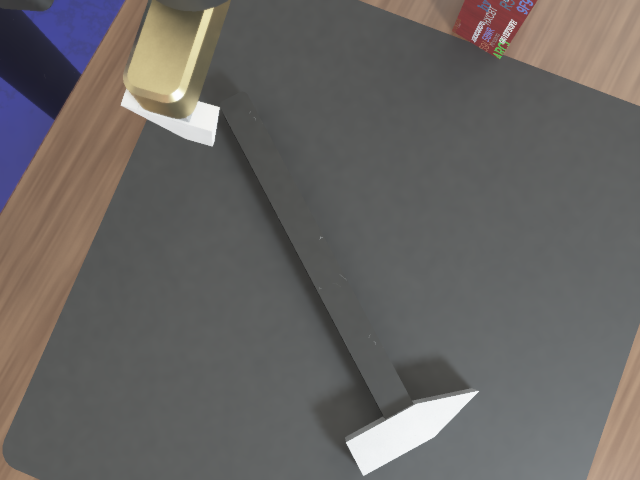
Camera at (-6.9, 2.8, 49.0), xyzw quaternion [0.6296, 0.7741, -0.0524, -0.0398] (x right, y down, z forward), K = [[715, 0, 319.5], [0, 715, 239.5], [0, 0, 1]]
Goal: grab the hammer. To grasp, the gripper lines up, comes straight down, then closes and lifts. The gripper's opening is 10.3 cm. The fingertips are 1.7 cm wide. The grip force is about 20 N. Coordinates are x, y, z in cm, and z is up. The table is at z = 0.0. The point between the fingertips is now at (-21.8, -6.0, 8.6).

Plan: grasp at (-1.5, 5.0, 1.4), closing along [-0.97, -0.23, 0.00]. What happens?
A finger hits the hammer on the way in.
